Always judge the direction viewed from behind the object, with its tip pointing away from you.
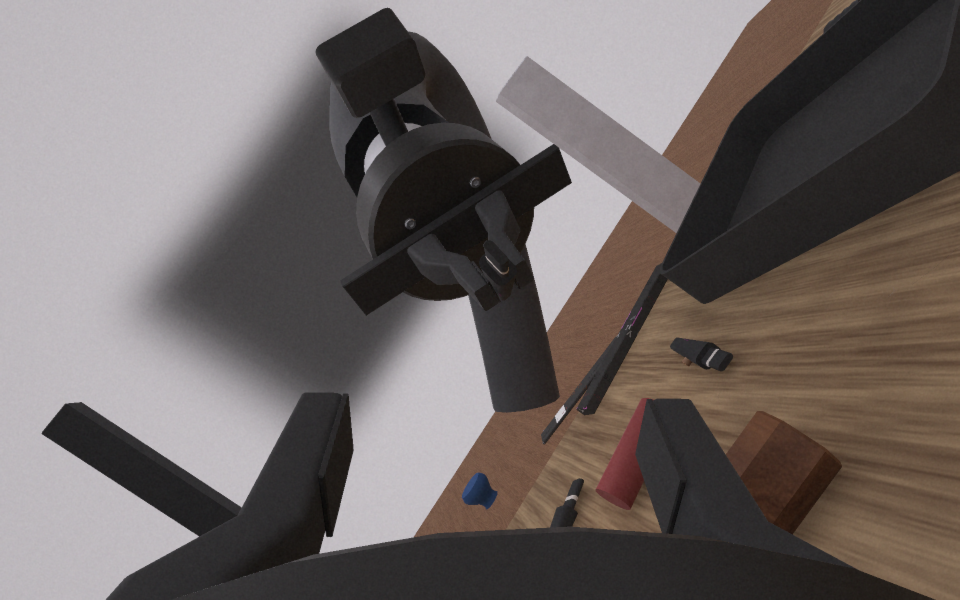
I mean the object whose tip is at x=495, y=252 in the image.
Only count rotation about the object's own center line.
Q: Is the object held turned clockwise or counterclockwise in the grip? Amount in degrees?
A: 9° clockwise
